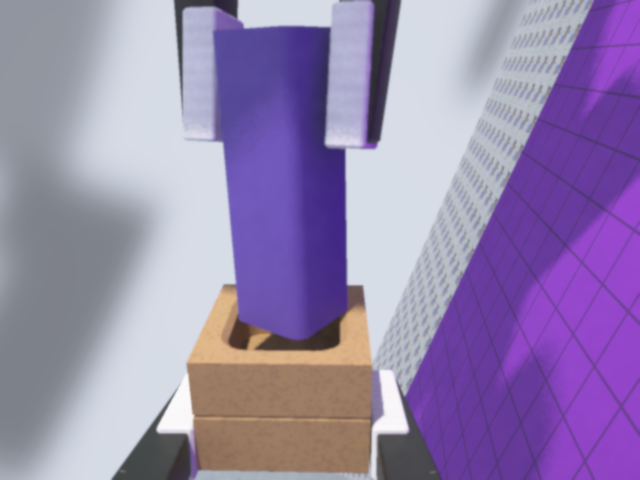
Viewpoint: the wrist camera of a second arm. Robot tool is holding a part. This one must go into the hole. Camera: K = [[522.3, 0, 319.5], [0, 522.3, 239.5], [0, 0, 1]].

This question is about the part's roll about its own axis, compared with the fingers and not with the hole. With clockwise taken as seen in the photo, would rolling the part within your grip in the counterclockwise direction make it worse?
No
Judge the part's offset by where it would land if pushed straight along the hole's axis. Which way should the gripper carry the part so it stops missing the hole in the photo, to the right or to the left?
It should carry it to the left.
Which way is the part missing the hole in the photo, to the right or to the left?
It's missing it to the right.
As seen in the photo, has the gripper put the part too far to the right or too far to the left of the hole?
It has put it too far to the right.
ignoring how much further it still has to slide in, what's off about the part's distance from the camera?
it's too far
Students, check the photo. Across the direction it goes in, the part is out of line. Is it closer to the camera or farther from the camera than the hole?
Farther
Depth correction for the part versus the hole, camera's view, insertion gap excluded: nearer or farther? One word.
nearer
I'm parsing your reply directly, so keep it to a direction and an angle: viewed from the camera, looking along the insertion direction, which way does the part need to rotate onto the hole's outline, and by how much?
counterclockwise 34°
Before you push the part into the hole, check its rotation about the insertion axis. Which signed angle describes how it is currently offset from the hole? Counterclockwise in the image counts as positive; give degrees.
-34°
